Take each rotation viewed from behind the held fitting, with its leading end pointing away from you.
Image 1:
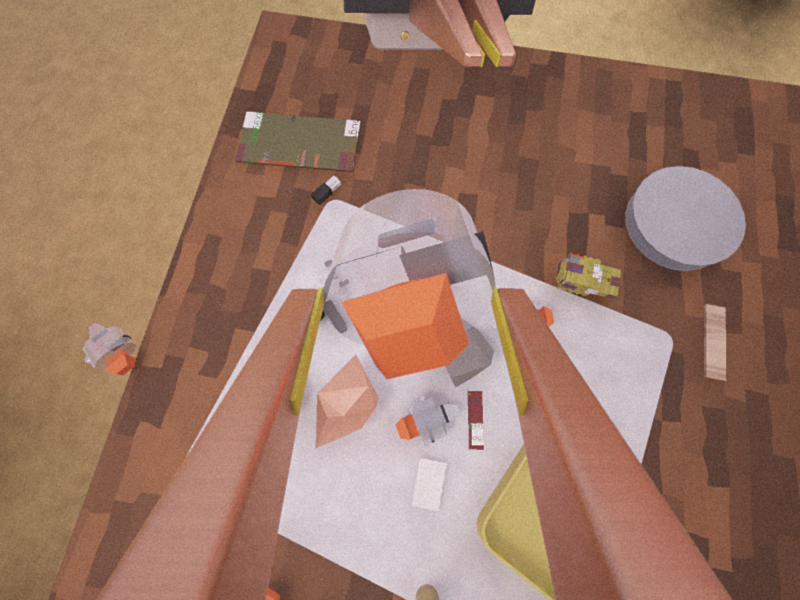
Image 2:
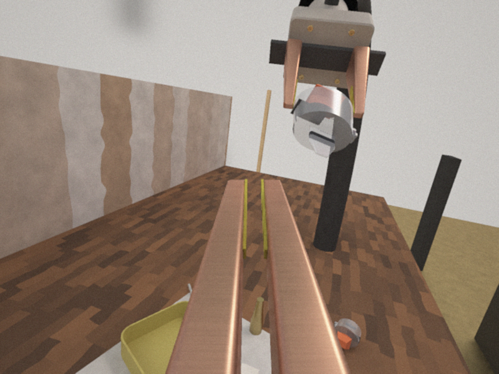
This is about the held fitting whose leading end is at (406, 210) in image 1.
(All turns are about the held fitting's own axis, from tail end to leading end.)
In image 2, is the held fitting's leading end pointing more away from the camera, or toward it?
toward

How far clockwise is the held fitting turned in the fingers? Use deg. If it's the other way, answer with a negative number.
-19

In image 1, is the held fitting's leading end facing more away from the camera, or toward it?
away

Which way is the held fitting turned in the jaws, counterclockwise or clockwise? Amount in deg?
19 degrees counterclockwise
